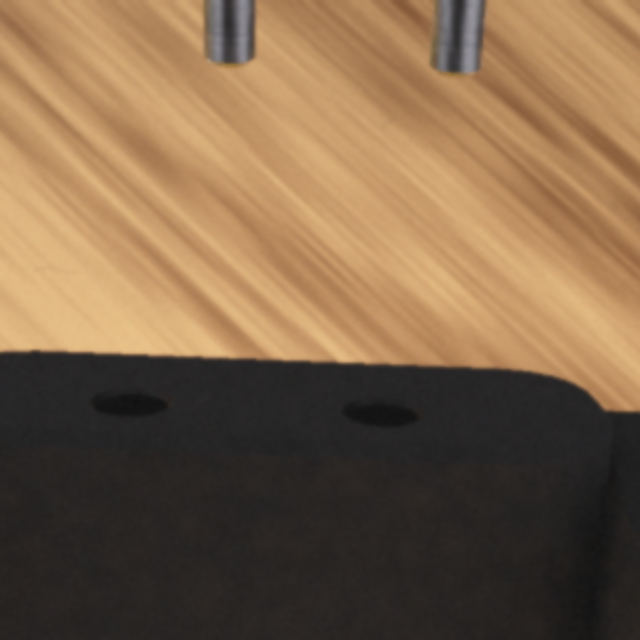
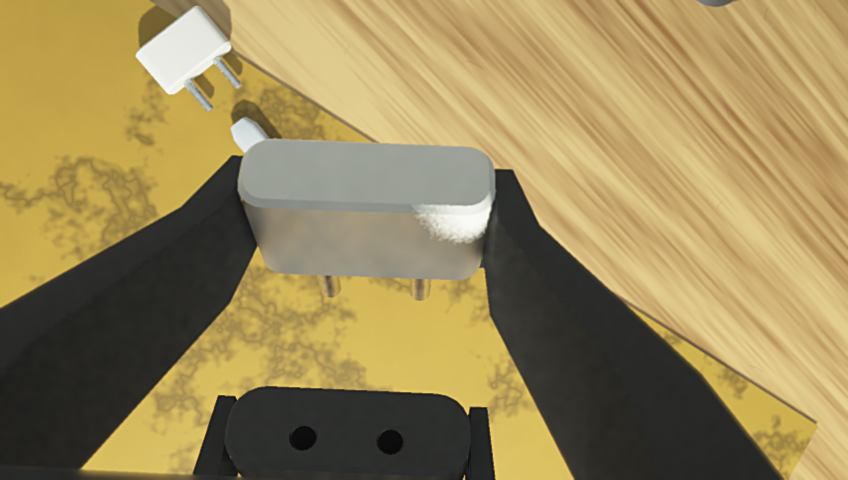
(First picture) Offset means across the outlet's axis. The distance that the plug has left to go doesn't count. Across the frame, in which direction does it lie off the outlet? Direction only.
right
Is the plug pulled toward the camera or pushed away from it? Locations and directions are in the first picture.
pushed
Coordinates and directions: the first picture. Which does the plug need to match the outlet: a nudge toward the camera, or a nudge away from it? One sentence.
It needs a nudge toward the camera.
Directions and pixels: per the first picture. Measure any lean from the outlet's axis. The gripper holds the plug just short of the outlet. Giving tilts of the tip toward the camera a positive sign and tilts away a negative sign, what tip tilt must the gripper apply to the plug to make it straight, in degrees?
+7°
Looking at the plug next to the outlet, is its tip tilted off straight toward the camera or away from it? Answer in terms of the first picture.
Its tip is tilted off away from the camera.
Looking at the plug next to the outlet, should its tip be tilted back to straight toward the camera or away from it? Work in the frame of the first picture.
Its tip should be tilted back toward the camera.
